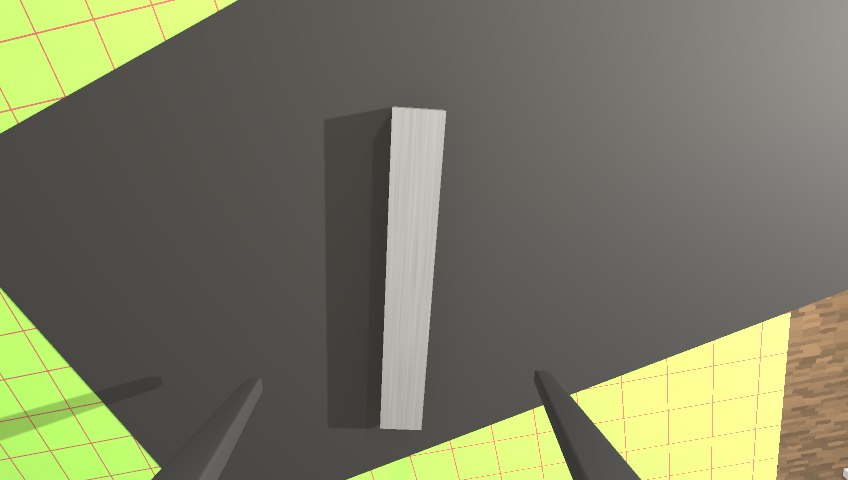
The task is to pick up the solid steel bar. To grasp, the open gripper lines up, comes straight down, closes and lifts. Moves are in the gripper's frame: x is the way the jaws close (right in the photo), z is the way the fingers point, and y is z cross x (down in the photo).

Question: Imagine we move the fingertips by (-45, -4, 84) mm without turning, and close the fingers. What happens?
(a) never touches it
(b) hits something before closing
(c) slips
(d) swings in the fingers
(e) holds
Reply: b

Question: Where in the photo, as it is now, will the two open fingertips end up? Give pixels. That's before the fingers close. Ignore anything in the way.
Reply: (233, 285) and (419, 280)

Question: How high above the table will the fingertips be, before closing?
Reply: 7 mm

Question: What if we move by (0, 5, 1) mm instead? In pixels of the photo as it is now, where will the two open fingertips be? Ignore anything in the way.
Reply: (265, 390) and (532, 383)

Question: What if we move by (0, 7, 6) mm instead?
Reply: (269, 388) and (529, 381)

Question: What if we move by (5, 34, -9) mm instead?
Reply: (279, 468) and (547, 460)

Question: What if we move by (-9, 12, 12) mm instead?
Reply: (253, 389) and (503, 382)

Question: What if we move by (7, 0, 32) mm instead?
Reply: (300, 338) and (530, 331)

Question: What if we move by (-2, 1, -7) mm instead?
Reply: (252, 398) and (534, 390)

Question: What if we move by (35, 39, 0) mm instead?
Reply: (358, 457) and (610, 449)

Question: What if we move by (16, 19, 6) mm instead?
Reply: (312, 410) and (565, 402)
